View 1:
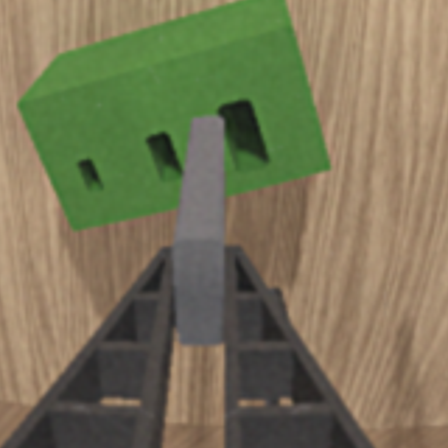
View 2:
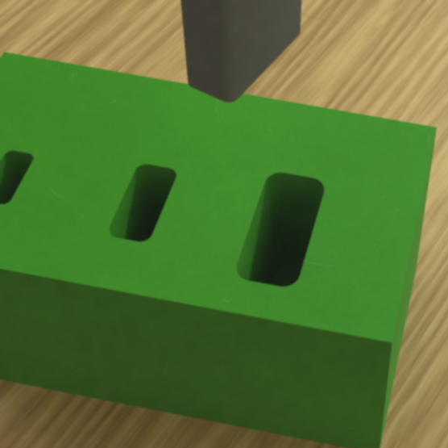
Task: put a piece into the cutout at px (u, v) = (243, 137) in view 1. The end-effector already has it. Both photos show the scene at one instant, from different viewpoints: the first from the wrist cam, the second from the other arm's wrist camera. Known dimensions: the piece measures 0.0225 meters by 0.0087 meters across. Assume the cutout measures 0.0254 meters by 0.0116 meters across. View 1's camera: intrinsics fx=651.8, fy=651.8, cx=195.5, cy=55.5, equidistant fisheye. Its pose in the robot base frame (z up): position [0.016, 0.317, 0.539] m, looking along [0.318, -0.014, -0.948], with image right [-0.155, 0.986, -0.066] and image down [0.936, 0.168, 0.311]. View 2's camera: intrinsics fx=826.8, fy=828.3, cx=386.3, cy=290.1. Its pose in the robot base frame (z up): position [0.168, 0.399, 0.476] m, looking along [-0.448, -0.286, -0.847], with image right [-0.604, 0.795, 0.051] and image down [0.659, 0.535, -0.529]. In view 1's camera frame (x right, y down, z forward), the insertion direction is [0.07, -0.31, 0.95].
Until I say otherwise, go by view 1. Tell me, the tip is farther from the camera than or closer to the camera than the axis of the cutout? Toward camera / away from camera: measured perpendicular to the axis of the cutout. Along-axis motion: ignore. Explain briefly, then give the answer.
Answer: View 1: tip at (208, 156), cutout at (243, 137)
View 2: tip at (246, 56), cutout at (281, 227)
Let g be the gap along the axis, d the offset away from view 1's camera, and s the offset to the right in view 1
s ≈ -10.1 mm
In view 1 it looks 5.2 mm out along the axis: 0.43 g + 0.9 d + 0.05 s = 5.2
In view 2 it looks 28.0 mm out along the axis: 0.59 g - 0.63 d - 0.49 s = 28.0
Solving: g = 30.4 mm, d = -8.2 mm
=> closer

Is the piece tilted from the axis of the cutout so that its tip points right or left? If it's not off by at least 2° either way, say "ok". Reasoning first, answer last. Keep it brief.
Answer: Tip at (208, 156)
50 mm back along its center line: (202, 245)
If it were straight, that would be at (196, 266)
The difference has a component of 5.9 px right
At about 4.97 px/mm, that's 5.9 / 4.97 = 1.2 mm
Its rear end leans asin(1.2 / 50) = 1° that way, so its tip points left
=> ok

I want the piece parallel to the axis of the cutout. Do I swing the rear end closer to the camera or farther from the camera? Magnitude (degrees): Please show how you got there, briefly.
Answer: If it were straight, the piece would be seen about 27° from end-on
It's seen about 21° from end-on
Its rear end leans 27 - 21 = 6° closer to the camera, so its tip points farther from the camera
=> 6° farther

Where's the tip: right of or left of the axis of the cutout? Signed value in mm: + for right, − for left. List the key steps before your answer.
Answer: Tip at (208, 156), cutout at (243, 137)
Gap along the axis ≈ 30.2 mm
Pushed straight in, it lands at (213, 112)
Its miss has a component of 32.1 px left
Scale that way ≈ 3.17 px/mm
Offset = 32.1 / 3.17 = 10.1 mm
=> -10.1

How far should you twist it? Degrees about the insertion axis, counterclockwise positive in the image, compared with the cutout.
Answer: +16

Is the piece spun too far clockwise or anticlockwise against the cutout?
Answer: clockwise
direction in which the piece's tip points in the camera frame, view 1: [0.04, -0.21, 0.98]
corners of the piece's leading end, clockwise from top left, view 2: (183, 84), (259, 11), (303, 30), (231, 105)
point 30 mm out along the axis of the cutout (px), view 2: (270, 111)
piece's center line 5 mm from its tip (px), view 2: (245, 30)
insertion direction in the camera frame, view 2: [-0.05, 0.53, 0.85]
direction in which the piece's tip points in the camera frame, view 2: [-0.12, 0.59, 0.80]
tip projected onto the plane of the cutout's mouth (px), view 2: (260, 176)

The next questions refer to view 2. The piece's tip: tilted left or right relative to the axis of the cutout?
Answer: left

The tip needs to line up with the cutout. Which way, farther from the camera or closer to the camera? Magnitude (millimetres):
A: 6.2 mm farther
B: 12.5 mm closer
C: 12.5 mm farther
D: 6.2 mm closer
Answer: B
